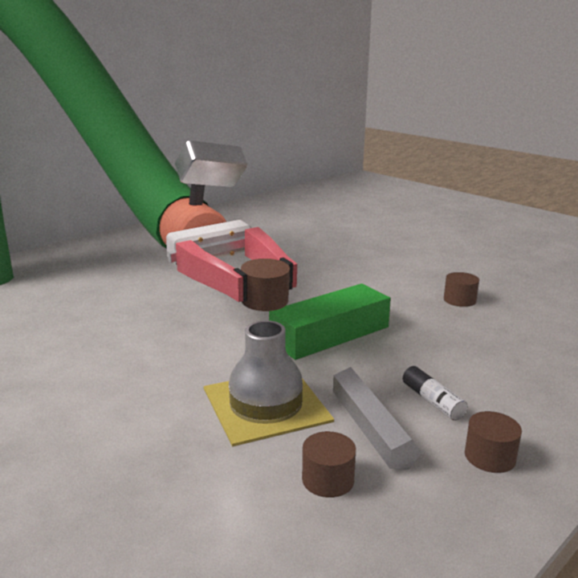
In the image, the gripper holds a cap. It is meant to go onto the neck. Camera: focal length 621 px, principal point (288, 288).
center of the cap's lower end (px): (264, 300)
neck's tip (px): (265, 329)
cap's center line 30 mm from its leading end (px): (265, 269)
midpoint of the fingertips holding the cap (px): (268, 282)
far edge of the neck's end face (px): (265, 320)
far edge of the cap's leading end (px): (264, 290)
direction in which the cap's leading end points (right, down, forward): [-0.03, 0.90, 0.43]
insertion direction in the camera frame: [0.00, 0.91, 0.41]
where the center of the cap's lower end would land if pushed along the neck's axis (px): (265, 329)
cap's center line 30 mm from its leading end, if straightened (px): (264, 268)
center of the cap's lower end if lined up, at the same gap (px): (264, 300)
